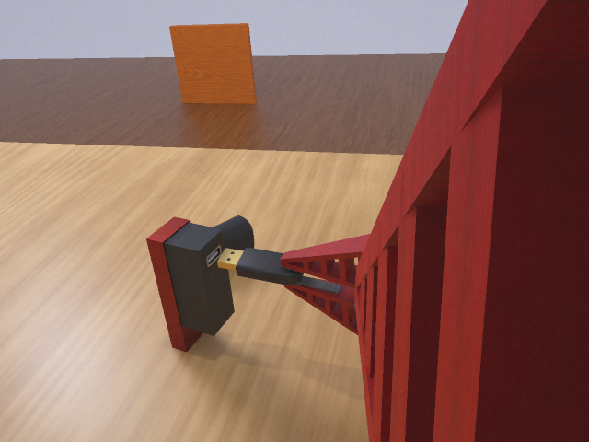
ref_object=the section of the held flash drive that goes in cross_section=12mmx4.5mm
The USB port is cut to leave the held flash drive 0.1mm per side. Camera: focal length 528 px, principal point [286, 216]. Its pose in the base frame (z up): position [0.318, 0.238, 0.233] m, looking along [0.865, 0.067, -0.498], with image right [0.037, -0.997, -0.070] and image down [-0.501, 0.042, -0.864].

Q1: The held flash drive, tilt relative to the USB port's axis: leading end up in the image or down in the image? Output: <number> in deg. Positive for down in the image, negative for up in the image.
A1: 3
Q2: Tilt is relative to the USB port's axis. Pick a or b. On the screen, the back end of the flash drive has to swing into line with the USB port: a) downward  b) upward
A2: a
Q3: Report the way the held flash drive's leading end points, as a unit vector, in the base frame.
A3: [0.27, 0.96, 0.06]
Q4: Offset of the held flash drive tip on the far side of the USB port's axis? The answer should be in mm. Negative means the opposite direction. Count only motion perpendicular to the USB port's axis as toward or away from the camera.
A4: 0.0
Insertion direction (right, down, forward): [-0.90, -0.17, 0.41]
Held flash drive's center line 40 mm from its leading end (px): [290, 270]
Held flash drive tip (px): [221, 257]
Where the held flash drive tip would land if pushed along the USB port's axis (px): [214, 255]
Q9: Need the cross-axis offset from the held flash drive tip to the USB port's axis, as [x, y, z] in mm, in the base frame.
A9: [0.0, 0.0, -0.1]
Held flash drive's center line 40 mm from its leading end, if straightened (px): [286, 272]
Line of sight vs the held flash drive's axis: 68 deg
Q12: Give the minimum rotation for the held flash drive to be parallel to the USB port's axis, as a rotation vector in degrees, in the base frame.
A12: [-3, 1, -8]
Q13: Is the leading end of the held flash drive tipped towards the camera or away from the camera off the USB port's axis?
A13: Towards
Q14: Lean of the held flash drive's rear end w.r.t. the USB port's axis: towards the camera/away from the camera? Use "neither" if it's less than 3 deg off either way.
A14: Away
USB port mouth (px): [214, 255]
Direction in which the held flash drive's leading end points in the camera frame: [-0.95, -0.15, 0.27]
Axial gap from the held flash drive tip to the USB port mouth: 5.0 mm
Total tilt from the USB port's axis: 9 deg
